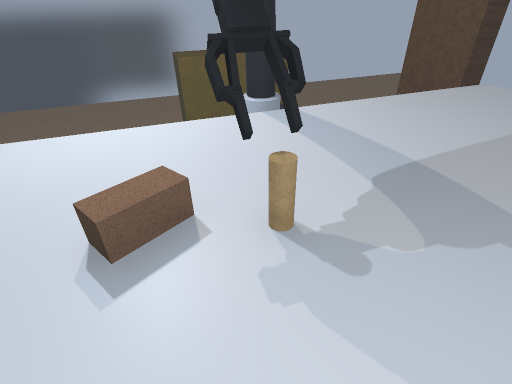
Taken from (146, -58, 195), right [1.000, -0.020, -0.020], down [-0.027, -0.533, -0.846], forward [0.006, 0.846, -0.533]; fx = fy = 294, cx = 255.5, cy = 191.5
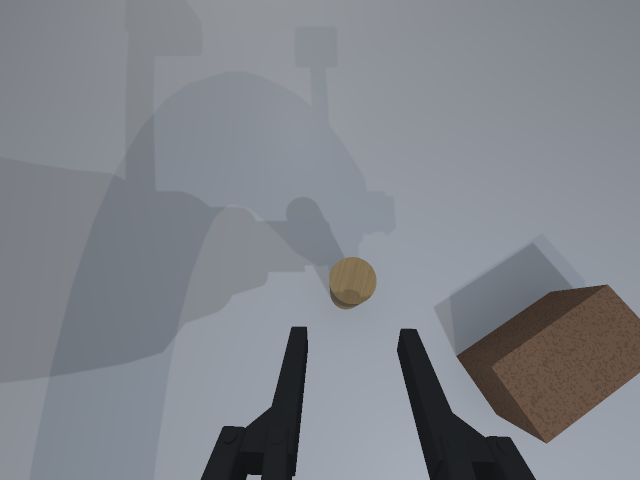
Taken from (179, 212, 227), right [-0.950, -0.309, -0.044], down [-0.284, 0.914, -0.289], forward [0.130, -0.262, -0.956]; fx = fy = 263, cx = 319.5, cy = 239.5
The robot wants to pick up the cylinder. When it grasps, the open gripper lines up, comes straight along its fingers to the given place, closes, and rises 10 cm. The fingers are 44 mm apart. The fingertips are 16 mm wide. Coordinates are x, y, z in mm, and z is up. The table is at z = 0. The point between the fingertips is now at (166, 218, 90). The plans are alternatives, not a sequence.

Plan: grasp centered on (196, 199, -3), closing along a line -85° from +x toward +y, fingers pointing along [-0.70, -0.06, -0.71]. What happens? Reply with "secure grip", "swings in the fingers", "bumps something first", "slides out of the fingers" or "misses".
bumps something first

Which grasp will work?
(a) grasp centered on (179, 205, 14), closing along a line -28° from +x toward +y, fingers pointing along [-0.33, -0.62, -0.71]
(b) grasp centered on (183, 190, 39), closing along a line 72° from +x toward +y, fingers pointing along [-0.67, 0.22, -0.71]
(b)

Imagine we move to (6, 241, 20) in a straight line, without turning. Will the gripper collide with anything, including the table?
Yes.

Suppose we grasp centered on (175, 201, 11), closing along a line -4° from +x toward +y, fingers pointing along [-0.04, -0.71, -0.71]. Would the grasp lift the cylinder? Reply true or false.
false

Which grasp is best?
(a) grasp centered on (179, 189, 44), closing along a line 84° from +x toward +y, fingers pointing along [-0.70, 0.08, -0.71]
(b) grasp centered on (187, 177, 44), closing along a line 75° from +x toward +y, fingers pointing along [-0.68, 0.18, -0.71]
(a)

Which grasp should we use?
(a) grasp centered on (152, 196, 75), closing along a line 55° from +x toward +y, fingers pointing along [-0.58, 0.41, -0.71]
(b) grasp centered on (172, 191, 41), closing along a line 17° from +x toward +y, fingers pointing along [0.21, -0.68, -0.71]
(b)

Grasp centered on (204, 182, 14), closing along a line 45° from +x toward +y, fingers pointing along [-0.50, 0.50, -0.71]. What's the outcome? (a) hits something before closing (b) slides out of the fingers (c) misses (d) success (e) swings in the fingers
c

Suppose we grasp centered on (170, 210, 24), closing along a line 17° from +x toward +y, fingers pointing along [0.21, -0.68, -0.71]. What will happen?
The fingers miss it, and close on air.

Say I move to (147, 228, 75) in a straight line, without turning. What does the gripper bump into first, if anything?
Nothing

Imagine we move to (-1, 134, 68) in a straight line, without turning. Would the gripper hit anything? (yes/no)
no
